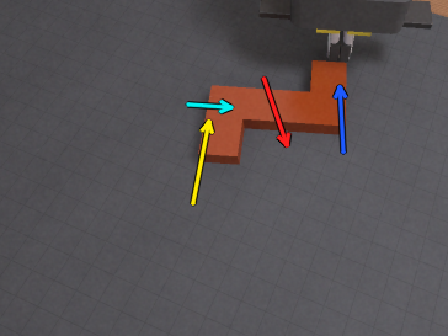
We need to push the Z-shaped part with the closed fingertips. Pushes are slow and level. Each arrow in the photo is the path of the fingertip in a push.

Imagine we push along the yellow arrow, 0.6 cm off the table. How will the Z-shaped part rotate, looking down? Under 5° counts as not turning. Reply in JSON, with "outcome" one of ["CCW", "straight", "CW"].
{"outcome": "CW"}
